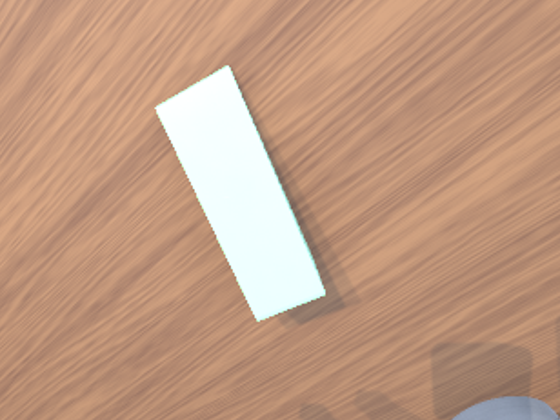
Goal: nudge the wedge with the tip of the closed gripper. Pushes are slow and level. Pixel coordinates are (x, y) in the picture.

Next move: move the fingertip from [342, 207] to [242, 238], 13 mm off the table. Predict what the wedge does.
It slides, and turns clockwise by about 25° (seen from above).
